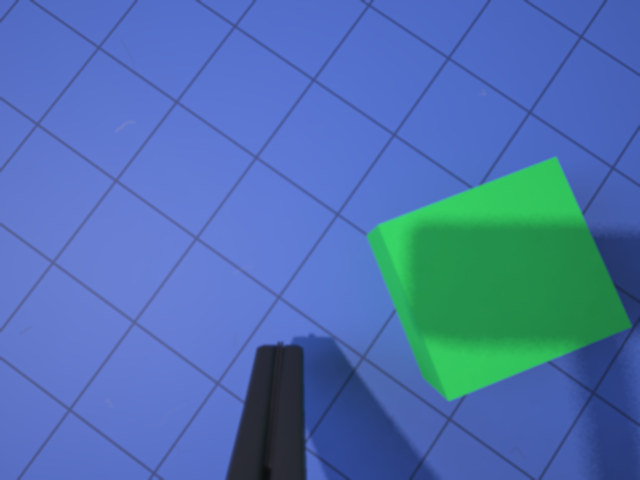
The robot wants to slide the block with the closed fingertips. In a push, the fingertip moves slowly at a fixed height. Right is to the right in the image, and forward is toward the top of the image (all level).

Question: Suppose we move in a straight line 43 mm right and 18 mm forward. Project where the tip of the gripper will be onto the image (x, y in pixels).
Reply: (442, 289)

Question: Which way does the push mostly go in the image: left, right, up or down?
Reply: right

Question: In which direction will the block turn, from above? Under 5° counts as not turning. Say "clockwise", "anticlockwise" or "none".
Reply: none

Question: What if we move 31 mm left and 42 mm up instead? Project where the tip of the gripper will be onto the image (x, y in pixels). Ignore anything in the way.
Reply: (79, 402)

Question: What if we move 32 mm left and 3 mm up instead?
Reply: (156, 360)

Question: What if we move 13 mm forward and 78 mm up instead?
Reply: (209, 366)
